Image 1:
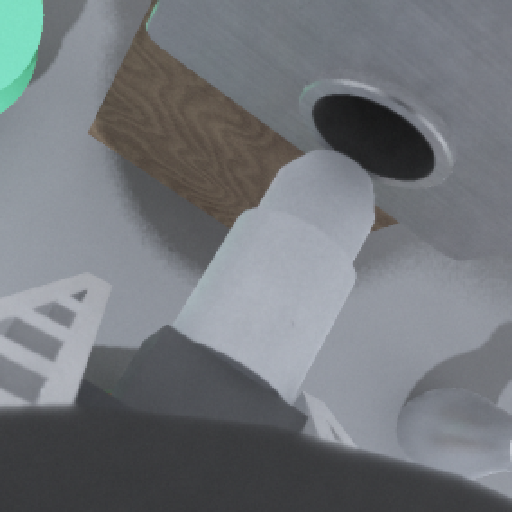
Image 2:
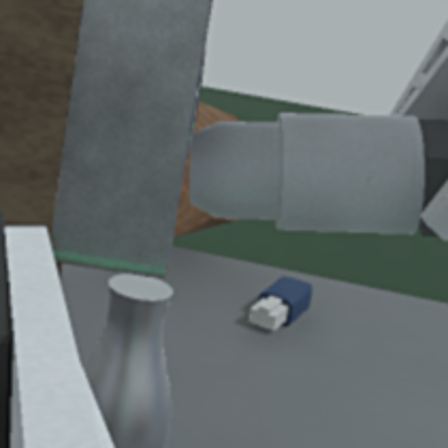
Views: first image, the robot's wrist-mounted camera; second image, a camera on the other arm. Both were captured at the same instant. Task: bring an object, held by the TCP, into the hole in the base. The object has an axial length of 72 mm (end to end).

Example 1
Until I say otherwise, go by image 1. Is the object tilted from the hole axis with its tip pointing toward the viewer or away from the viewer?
away
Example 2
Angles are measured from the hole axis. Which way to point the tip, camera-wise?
Toward the camera.
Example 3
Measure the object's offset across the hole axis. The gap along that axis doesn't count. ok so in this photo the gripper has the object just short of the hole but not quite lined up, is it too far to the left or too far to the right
too far to the left
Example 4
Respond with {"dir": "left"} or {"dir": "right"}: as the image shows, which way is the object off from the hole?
{"dir": "left"}
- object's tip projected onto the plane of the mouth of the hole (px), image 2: (182,167)
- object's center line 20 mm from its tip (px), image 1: (284,271)
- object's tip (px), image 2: (190,168)
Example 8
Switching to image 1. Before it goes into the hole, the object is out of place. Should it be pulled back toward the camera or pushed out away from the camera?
Pulled back
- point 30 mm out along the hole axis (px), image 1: (279,309)
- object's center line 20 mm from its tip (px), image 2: (298,171)
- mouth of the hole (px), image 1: (372,139)
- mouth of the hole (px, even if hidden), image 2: (195,96)
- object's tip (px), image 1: (338,177)
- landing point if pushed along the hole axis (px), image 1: (342,169)
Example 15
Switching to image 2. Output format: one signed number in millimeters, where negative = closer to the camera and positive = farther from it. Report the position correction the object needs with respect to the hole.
-5
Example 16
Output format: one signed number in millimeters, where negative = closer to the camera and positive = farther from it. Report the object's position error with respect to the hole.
5
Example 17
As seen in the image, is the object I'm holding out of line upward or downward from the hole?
downward
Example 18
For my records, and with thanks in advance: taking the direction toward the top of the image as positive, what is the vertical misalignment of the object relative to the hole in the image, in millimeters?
-13 mm
